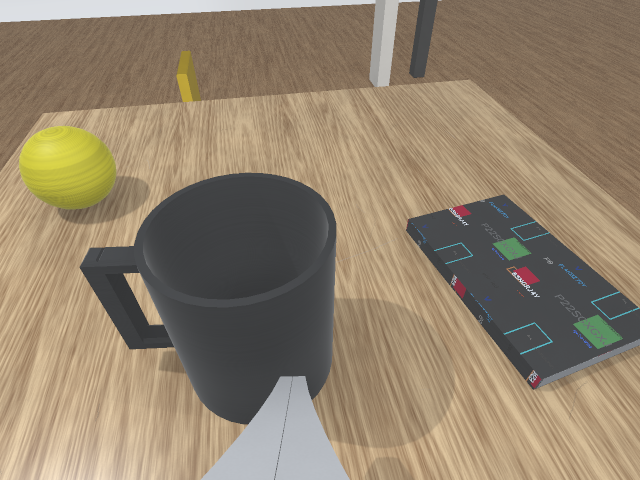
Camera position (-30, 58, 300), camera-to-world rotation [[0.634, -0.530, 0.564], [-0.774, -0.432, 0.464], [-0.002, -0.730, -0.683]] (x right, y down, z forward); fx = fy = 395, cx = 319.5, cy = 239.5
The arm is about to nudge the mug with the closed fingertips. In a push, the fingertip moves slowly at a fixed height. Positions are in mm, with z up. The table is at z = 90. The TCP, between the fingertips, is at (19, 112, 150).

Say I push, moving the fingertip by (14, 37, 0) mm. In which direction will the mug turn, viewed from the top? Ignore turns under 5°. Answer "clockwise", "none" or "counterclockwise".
none

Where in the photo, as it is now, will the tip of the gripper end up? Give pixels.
(253, 320)

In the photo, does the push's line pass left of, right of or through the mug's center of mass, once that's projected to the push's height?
Through it

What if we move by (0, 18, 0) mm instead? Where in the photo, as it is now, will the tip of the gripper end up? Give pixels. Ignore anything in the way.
(261, 366)

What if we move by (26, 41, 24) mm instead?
(260, 264)

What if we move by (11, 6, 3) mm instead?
(298, 359)

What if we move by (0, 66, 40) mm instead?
(167, 246)
